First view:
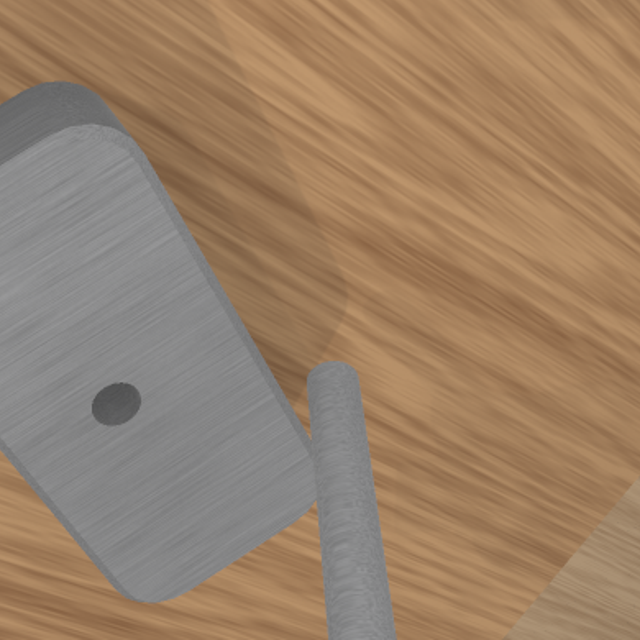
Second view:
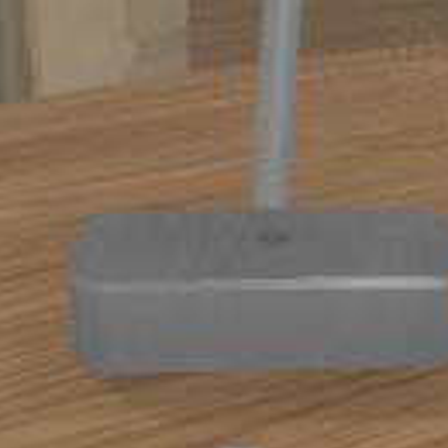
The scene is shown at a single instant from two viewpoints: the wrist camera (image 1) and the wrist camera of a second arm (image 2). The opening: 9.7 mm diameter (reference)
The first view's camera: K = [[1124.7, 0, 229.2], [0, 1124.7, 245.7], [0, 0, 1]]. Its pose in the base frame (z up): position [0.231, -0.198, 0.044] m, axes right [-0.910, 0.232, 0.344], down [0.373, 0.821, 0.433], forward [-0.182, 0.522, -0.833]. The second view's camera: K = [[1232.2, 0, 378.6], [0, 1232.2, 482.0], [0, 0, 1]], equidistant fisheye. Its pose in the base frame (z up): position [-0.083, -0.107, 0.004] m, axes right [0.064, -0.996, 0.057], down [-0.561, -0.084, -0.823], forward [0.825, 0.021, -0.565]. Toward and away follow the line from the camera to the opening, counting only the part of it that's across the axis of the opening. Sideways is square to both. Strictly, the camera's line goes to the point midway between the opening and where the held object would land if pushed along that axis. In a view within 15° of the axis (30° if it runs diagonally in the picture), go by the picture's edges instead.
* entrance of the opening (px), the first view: [116, 404]
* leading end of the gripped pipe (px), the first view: [332, 381]
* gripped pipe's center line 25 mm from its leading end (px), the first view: [344, 482]
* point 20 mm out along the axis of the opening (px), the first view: [146, 467]
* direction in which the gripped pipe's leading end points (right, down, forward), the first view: [0.00, -0.55, 0.84]
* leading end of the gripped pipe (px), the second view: [268, 207]
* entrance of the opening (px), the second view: [273, 236]
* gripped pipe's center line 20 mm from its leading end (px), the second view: [274, 123]
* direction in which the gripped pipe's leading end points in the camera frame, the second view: [-0.07, 0.97, 0.23]
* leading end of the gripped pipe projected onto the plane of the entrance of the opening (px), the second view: [267, 294]
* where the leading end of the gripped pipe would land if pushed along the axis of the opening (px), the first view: [282, 317]
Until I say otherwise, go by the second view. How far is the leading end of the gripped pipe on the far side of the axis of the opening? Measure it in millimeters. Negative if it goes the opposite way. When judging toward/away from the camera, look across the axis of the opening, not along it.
-36.0
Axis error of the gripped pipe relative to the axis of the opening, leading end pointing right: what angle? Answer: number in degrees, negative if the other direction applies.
-2
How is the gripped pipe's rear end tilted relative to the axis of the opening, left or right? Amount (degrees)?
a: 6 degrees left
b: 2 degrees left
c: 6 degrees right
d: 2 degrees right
d
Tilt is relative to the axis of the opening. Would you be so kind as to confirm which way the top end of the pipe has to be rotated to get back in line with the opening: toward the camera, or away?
Toward
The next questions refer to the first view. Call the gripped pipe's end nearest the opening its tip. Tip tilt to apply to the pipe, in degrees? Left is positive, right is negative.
+21°
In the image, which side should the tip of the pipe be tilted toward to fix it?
Left
